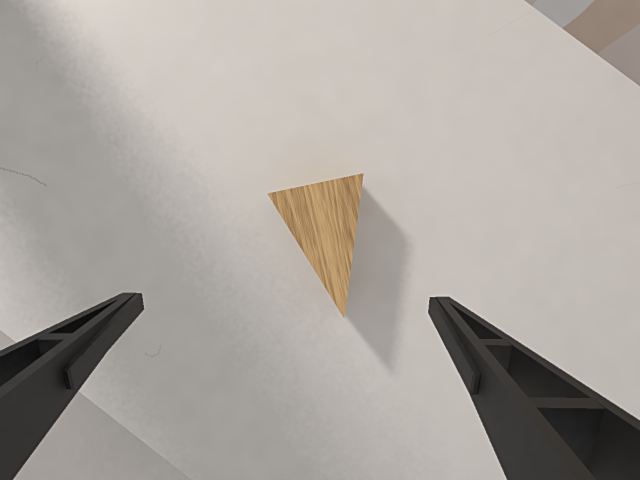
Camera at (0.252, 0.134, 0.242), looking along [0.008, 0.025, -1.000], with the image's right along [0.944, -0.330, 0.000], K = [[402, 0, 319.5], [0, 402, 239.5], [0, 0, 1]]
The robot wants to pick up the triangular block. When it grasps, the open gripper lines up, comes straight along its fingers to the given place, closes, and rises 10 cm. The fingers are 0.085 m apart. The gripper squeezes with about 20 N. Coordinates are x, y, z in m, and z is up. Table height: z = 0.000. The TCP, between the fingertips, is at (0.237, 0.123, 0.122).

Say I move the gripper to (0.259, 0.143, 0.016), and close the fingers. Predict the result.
It's held firmly, and lifts cleanly.
